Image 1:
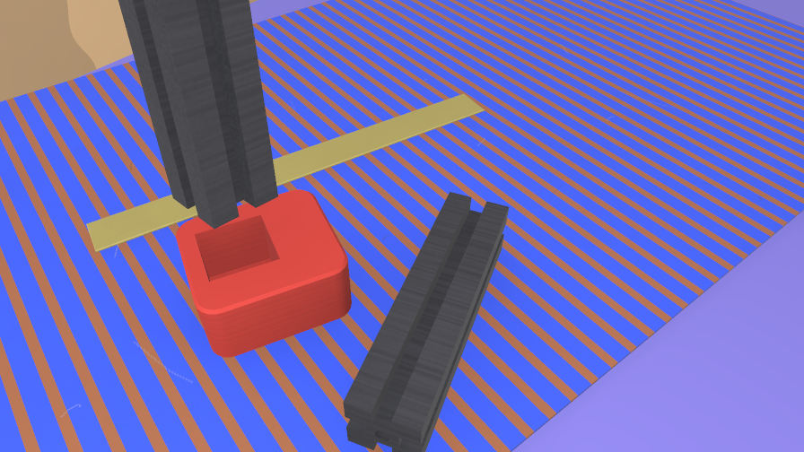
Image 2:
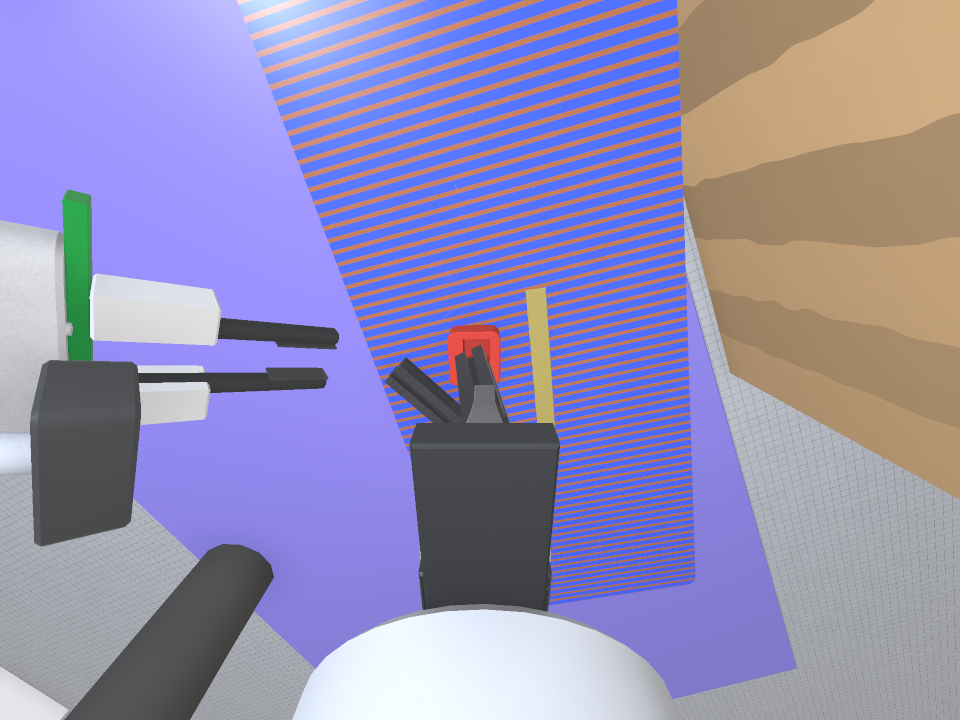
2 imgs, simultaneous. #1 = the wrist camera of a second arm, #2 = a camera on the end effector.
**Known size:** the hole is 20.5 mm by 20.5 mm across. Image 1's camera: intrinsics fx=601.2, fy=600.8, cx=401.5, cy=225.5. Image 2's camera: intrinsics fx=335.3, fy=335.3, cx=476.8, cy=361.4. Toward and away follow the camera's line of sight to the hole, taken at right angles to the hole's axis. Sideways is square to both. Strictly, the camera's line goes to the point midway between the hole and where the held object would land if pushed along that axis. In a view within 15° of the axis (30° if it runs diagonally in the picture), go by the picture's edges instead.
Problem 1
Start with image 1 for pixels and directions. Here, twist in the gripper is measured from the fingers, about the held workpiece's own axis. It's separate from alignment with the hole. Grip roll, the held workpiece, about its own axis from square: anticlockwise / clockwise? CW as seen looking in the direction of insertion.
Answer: Anticlockwise

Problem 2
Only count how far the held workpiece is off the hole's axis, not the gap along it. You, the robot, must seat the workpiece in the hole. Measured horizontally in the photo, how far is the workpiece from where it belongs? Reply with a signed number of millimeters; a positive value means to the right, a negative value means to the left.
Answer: +0.7 mm

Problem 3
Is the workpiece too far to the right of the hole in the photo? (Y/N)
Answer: Y

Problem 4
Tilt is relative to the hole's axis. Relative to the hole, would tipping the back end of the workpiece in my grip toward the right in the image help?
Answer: No

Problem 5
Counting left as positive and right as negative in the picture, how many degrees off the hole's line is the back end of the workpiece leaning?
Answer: -2.5°

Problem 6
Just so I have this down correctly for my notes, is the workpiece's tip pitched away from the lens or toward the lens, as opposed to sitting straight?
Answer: Toward

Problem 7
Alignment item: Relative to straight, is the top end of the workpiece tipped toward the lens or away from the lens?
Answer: The top end is tipped 6.9° away from the lens.

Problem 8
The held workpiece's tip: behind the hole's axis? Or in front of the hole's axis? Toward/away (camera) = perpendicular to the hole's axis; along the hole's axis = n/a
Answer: In front

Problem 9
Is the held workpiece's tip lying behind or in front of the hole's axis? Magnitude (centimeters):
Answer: 0.19 cm in front

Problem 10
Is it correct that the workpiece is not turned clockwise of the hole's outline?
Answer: Yes

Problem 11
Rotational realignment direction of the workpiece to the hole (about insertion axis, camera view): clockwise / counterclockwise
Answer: clockwise
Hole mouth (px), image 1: (236, 246)
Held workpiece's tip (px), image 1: (225, 197)
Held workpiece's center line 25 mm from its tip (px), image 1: (207, 113)
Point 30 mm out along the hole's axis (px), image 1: (214, 167)
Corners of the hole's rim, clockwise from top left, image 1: (194, 234), (260, 214), (279, 258), (209, 281)
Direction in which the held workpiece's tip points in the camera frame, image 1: [0.00, 0.80, 0.60]
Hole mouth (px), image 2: (476, 352)
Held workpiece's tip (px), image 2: (473, 362)
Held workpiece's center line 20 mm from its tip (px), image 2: (476, 374)
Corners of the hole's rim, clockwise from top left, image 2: (462, 339), (489, 338), (490, 364), (463, 364)
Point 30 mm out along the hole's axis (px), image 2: (475, 366)
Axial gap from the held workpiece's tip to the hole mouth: 2.08 cm
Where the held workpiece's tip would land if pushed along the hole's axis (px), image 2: (474, 352)
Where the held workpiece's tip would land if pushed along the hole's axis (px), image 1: (240, 250)

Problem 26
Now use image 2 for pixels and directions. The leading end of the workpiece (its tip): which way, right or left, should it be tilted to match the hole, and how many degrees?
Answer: Right, 7.0°

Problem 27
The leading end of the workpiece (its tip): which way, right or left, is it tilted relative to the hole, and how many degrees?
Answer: Left, 7.0°
